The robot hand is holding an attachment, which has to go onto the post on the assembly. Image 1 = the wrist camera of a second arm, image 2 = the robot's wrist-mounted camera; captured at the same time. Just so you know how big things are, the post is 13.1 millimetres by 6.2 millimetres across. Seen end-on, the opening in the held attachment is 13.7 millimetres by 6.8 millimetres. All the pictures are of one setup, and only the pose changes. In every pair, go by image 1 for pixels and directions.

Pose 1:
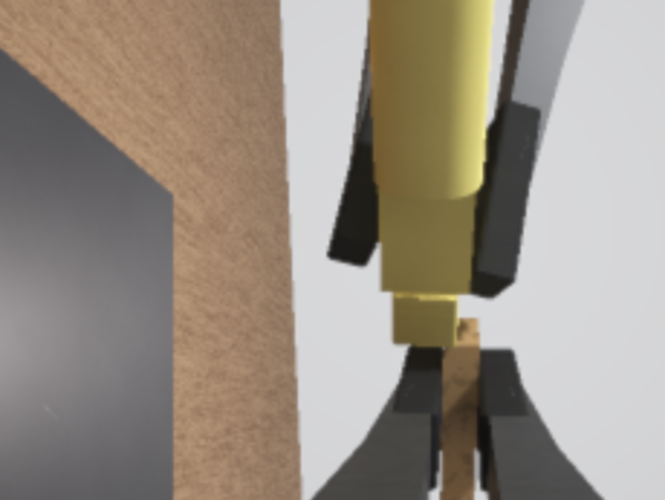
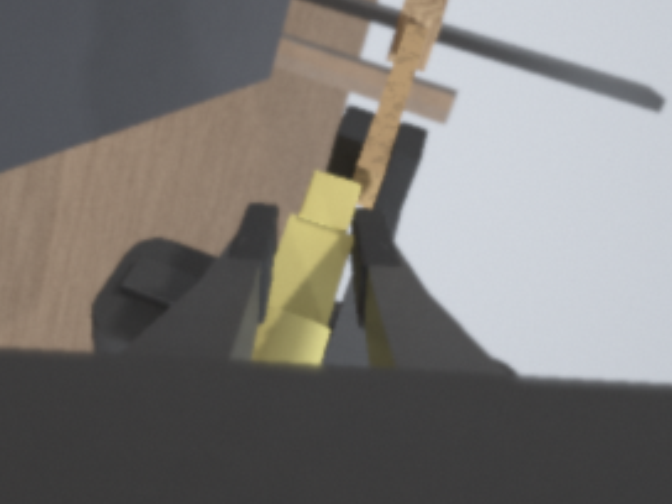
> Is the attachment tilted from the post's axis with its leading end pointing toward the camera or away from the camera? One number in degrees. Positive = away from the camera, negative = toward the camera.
+21

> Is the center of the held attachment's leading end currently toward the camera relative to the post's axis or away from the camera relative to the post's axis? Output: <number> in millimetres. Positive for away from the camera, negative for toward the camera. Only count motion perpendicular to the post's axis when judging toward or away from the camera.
+0.1

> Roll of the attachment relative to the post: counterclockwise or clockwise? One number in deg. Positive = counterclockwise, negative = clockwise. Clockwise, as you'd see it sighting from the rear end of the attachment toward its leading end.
-1
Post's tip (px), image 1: [461, 330]
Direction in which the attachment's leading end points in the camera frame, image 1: [-0.02, 0.82, 0.58]

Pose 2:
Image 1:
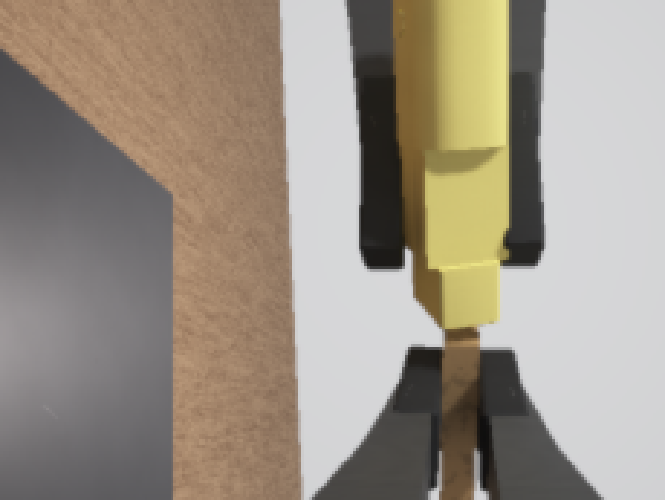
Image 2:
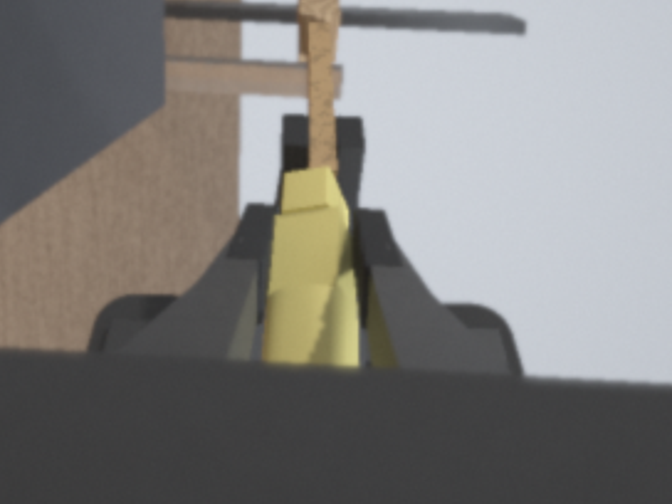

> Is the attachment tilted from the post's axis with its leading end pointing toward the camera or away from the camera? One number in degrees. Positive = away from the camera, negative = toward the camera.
+1

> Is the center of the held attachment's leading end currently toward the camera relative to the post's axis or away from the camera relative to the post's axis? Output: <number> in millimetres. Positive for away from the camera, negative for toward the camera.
+2.1

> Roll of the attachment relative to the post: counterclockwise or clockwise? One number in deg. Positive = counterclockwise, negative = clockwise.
+20
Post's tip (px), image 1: [461, 330]
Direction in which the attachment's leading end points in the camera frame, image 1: [0.02, 0.96, 0.27]

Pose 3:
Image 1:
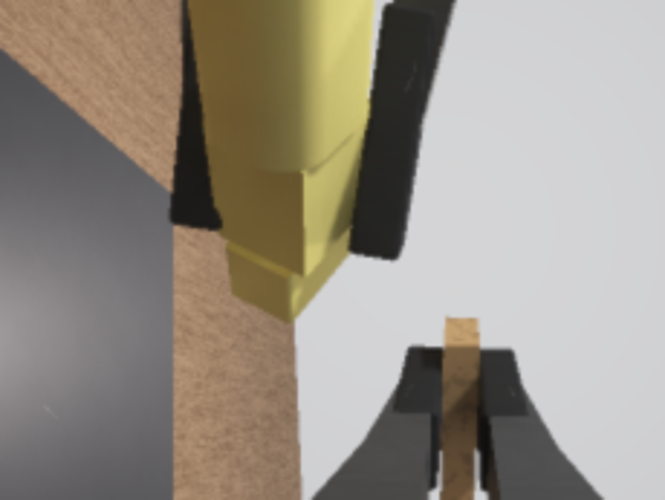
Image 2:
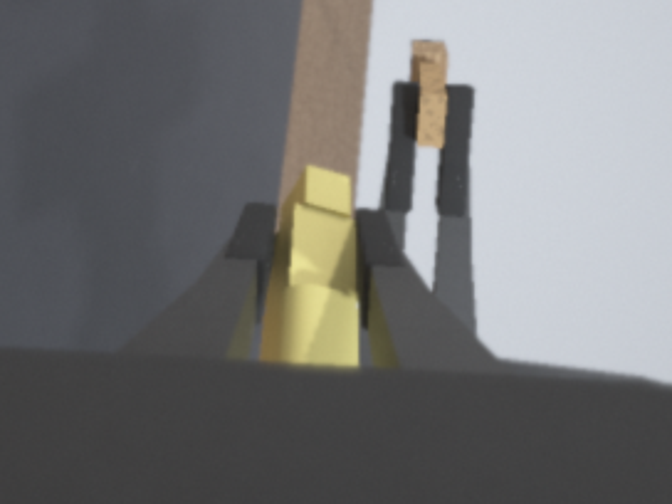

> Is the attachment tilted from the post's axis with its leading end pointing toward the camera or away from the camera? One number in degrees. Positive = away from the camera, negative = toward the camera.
+33

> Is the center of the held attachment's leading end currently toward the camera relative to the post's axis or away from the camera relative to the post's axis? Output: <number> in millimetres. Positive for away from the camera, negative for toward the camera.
-12.8

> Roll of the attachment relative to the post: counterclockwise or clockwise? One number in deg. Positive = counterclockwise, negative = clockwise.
-23
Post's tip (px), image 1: [461, 330]
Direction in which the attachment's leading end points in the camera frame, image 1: [-0.12, 0.68, 0.72]

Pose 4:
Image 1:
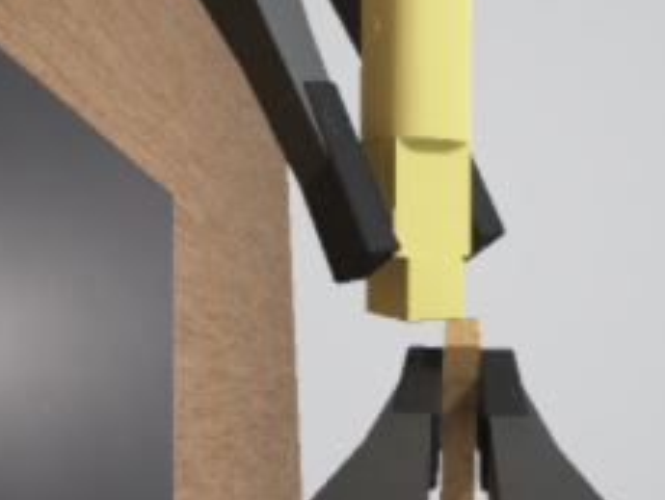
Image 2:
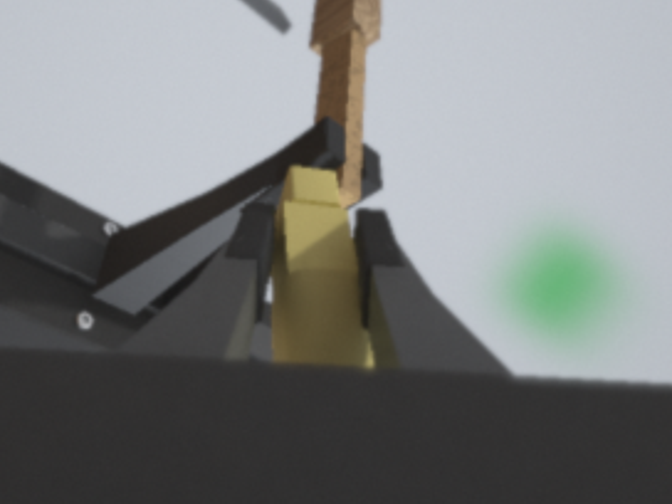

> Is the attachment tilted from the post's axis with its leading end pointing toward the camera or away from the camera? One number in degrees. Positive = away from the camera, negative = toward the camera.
-15

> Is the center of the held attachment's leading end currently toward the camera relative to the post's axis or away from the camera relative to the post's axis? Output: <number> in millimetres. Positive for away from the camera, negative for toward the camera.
+0.1

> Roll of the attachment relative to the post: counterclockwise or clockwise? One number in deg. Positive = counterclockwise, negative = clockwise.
+31
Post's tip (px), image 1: [461, 330]
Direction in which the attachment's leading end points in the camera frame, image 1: [-0.01, 1.00, -0.01]

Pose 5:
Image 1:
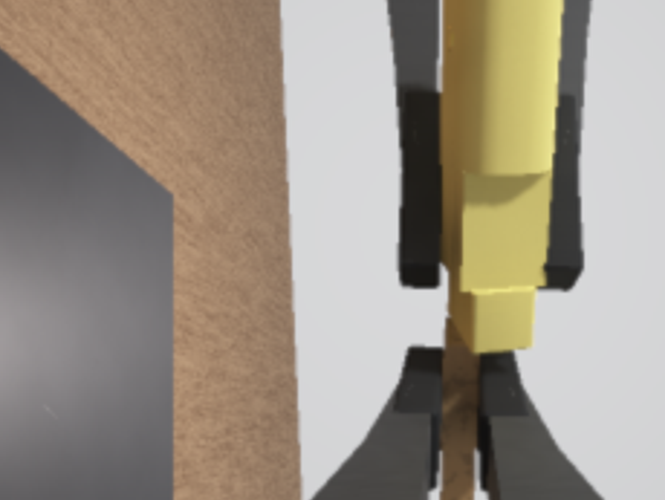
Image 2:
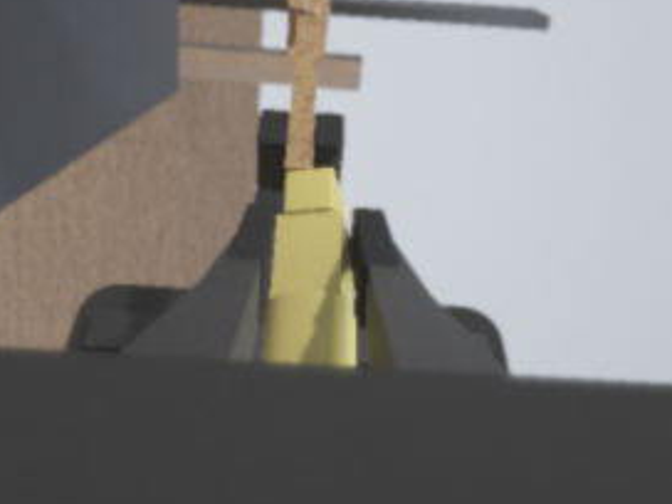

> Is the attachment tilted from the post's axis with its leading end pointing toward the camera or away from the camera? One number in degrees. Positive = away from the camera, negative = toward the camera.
+3

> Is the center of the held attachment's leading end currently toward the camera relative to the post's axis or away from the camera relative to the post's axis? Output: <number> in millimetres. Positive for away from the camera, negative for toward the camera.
-0.6

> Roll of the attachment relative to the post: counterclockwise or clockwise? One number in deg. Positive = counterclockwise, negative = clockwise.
+15
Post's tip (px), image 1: [461, 330]
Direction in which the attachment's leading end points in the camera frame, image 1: [-0.02, 0.95, 0.30]
